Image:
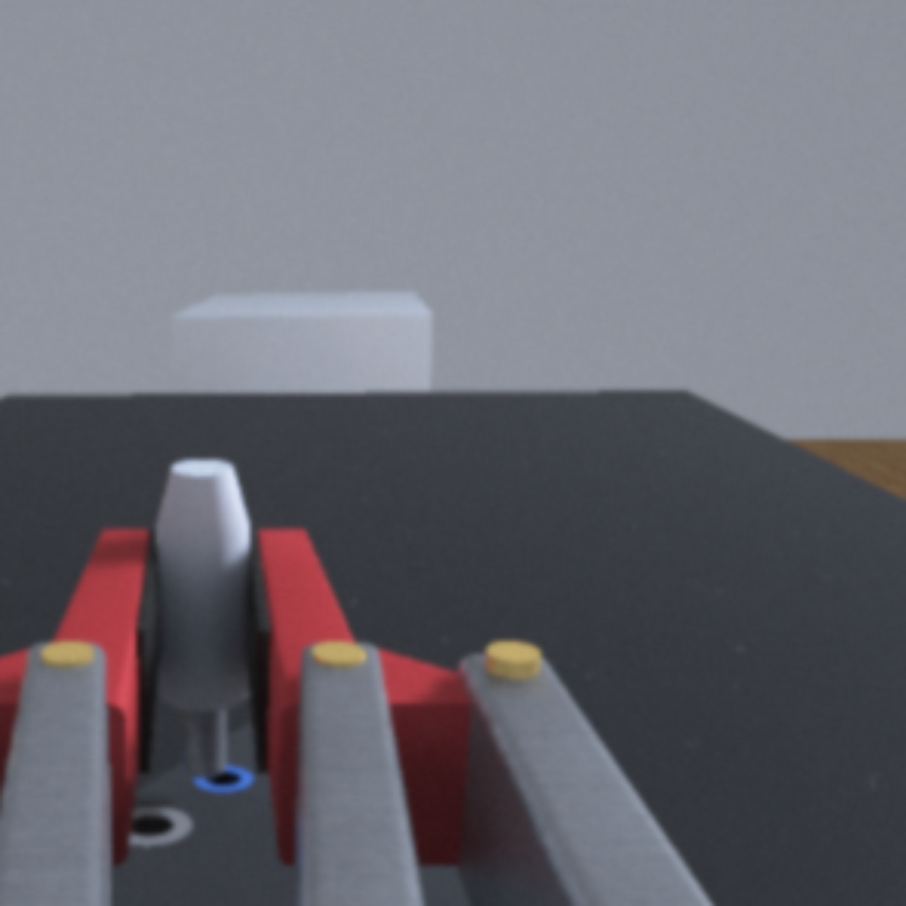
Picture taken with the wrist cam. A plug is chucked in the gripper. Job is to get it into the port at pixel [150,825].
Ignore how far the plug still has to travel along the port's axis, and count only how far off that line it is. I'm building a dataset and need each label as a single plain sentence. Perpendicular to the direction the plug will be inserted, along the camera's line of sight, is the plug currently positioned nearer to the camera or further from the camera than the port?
It is positioned further from the camera.
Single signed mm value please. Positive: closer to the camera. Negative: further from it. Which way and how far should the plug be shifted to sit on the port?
7.8
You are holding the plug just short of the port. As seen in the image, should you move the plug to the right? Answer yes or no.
No
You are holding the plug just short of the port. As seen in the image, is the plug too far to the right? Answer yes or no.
Yes
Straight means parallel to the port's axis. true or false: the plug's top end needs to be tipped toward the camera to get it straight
false
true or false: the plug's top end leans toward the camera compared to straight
true
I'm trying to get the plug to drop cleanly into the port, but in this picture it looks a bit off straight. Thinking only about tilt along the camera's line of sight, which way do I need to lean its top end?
Away from the camera
